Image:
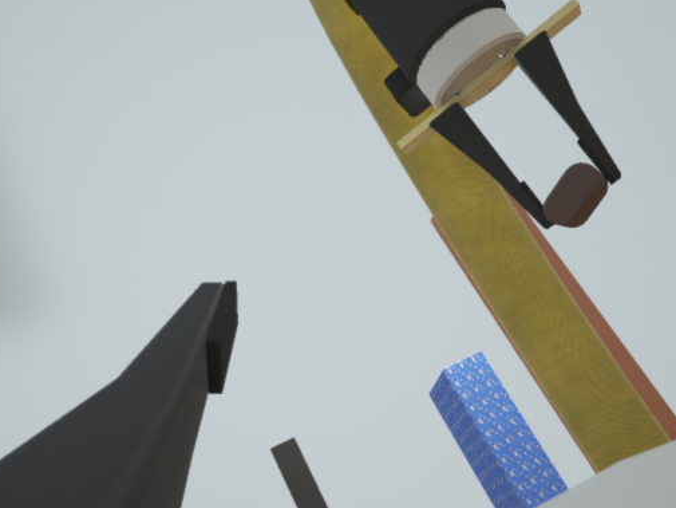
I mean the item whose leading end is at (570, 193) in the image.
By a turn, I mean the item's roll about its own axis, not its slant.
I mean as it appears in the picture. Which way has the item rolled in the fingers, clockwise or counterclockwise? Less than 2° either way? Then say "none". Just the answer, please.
counterclockwise
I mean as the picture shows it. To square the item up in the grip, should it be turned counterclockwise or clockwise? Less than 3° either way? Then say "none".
clockwise
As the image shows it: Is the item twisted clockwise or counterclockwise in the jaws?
counterclockwise
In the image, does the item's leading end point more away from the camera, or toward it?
toward
